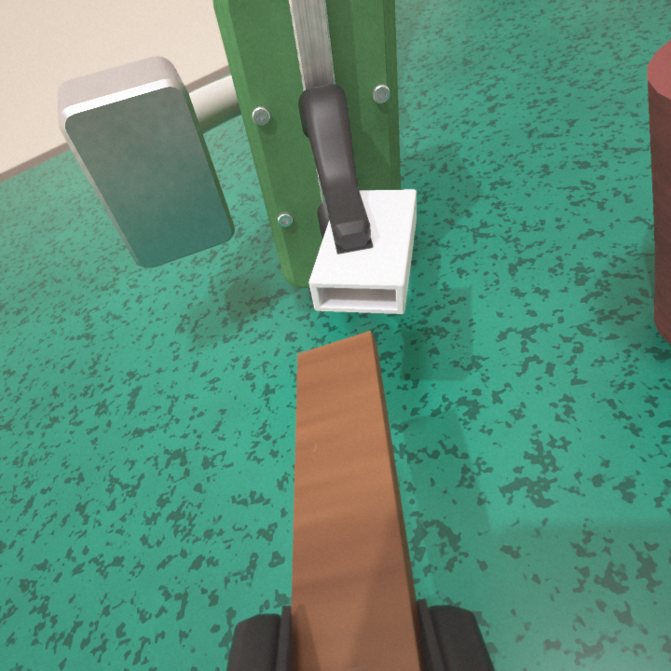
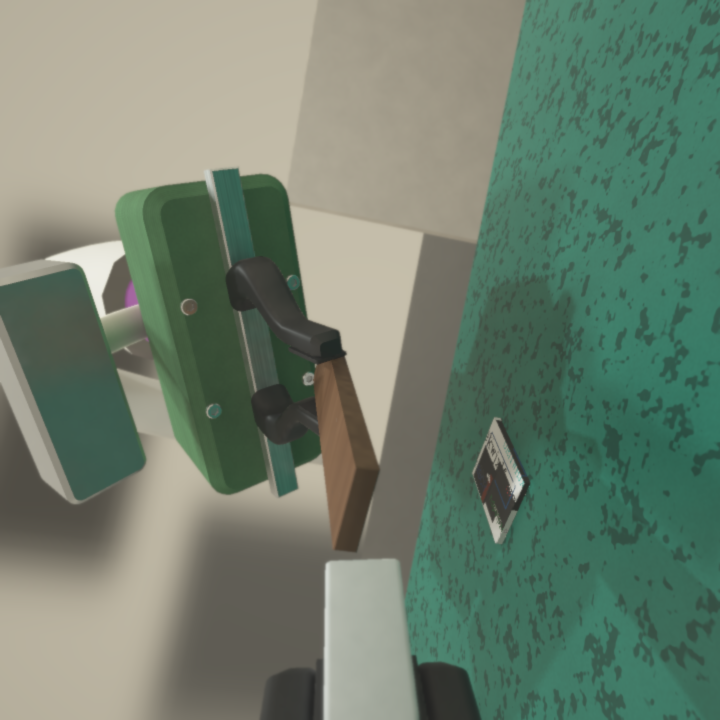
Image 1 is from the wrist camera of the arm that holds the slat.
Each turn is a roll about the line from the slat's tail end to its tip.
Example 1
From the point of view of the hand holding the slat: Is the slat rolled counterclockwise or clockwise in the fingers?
Counterclockwise

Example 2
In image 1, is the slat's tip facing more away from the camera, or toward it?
Away

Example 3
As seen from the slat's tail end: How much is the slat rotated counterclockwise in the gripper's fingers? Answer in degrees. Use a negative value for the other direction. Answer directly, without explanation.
21

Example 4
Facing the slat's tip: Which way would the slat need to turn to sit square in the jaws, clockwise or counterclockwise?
Counterclockwise
